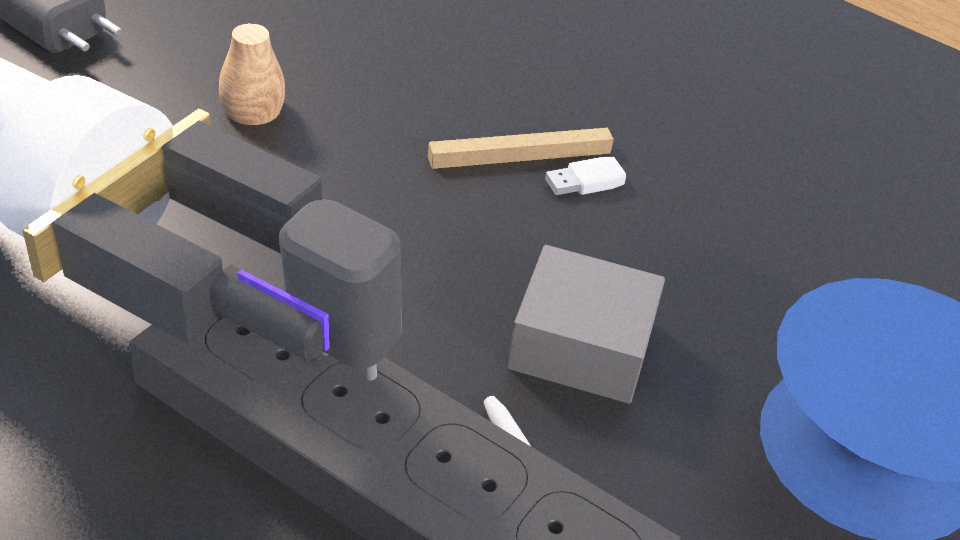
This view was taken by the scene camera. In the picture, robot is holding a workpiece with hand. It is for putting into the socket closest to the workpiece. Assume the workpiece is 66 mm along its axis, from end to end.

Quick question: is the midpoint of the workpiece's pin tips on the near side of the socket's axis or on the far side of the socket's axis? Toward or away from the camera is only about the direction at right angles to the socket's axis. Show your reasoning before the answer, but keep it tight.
Bottom at [348, 363], socket at [361, 404]
Gap along the axis ≈ 14.4 mm
Pushed straight in, it lands at [347, 390]
Its miss has a component of 12.9 px to the far side
Scale that way ≈ 2.18 px/mm
Offset = 12.9 / 2.18 = 5.9 mm
So: far side
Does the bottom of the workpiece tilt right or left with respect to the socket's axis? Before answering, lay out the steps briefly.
Bottom at [348, 363]
50 mm back along its center line: [341, 268]
If it were straight, that would be at [353, 259]
The difference has a component of 10.8 px left
At about 3.17 px/mm, that's 10.8 / 3.17 = 3.4 mm
Its back end leans asin(3.4 / 50) = 4° that way, so its bottom points right
So: right
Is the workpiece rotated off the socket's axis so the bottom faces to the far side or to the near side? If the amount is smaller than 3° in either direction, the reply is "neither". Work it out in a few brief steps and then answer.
If it were straight, the workpiece would be seen about 42° from end-on
It's seen about 37° from end-on
Its back end leans 42 - 37 = 5° to the near side, so its bottom points to the far side
So: far side
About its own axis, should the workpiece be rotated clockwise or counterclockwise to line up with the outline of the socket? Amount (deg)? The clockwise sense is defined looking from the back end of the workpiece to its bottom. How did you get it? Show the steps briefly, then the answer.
Across its bottom, its midline runs from [321, 348] to [375, 378]
Matched to the socket, that would run from [322, 347] to [374, 379]
So it's rolled about 2° counterclockwise
So: clockwise, 2°
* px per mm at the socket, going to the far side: 2.2
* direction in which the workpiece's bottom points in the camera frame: [-0.04, 0.66, 0.75]
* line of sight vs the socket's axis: 40°
